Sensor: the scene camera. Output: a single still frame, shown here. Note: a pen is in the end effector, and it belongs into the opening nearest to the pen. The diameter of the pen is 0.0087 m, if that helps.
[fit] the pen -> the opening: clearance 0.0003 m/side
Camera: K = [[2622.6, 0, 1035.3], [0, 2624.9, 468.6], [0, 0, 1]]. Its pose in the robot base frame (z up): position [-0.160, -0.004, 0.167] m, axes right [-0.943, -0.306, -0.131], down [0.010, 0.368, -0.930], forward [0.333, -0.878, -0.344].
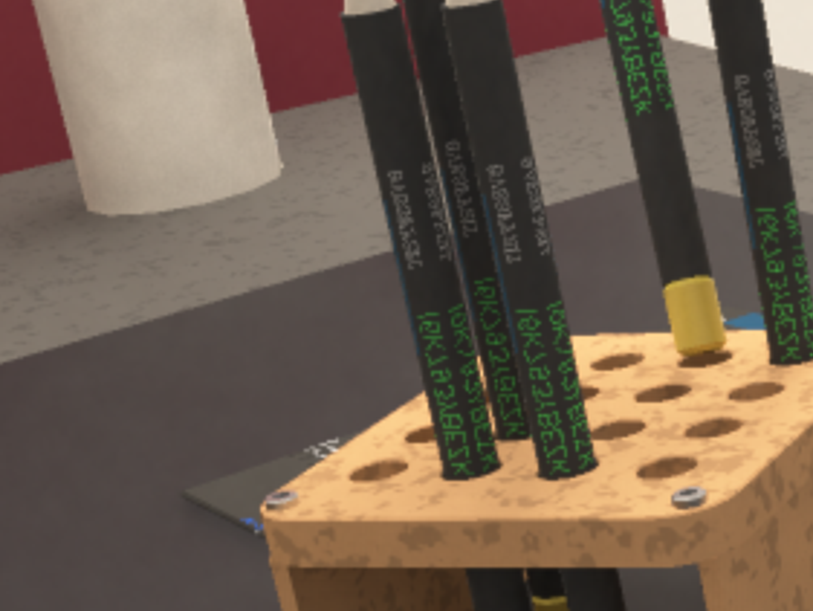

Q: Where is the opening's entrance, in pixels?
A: (705, 358)
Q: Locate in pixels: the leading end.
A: (703, 352)
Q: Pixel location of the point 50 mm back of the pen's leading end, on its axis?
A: (639, 64)
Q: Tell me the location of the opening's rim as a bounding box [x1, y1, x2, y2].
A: [678, 349, 732, 367]
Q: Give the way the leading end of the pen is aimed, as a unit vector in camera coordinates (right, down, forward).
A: [0.22, 0.98, 0.00]
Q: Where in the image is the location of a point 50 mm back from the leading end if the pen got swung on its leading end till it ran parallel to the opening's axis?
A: (649, 62)
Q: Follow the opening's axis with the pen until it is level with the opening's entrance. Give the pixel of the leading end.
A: (704, 359)
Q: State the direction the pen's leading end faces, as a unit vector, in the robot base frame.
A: [-0.19, 0.29, -0.94]
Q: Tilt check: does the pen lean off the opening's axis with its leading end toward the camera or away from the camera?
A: Toward
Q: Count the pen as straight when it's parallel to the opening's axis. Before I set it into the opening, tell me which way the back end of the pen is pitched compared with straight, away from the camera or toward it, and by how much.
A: Away from the camera by 20.3°
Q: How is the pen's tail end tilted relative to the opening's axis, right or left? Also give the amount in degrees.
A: Left, 2.0°
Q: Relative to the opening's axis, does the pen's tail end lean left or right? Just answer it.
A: Left
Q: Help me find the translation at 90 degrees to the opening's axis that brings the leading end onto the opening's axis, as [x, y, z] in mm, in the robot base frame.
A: [0.1, -0.7, 0.0]
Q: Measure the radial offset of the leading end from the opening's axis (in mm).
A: 1 mm
